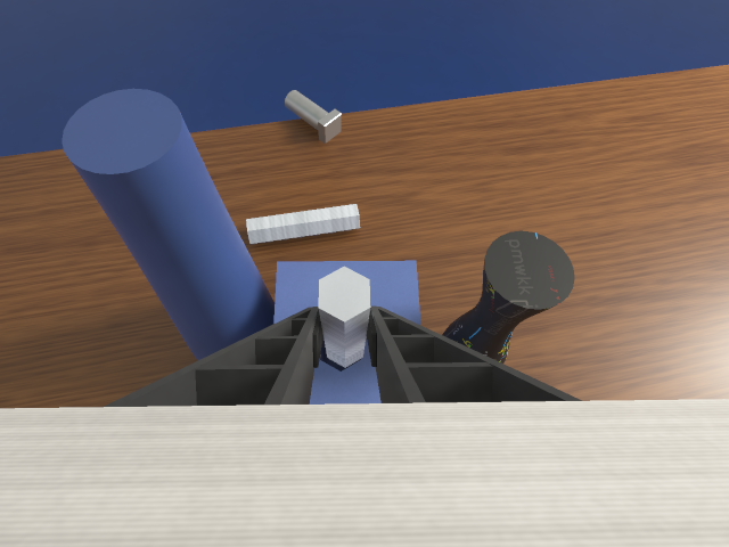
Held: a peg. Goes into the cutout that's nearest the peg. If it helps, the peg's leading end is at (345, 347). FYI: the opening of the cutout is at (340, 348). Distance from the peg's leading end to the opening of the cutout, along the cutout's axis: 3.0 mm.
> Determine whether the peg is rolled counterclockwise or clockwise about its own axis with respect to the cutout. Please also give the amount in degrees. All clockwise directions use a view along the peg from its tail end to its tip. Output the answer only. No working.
0°
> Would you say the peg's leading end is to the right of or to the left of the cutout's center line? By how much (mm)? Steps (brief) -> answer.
Tip at (345, 347), cutout at (340, 348)
Gap along the axis ≈ 3.0 mm
Pushed straight in, it lands at (345, 349)
Its miss has a component of 4.4 px right
Scale that way ≈ 2.54 px/mm
Offset = 4.4 / 2.54 = 1.7 mm
Answer: right, 1.7 mm
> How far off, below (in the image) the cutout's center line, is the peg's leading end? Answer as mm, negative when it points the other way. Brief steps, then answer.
Tip at (345, 347), cutout at (340, 348)
Gap along the axis ≈ 3.0 mm
Pushed straight in, it lands at (345, 349)
Its miss has a component of 1.1 px toward the bottom of the picture
Scale that way ≈ 2.51 px/mm
Offset = 1.1 / 2.51 = 0.4 mm
Answer: 0.4
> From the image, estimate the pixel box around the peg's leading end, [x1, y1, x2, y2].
[327, 328, 363, 366]
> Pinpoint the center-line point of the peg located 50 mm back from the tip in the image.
(344, 306)
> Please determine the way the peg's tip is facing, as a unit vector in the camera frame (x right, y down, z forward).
[-0.02, 0.39, 0.92]
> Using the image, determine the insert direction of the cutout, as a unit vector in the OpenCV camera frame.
[-0.02, 0.39, 0.92]
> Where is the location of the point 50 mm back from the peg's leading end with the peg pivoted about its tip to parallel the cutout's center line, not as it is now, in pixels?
(344, 306)
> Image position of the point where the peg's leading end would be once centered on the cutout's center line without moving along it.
(340, 346)
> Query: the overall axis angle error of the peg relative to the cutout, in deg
0°
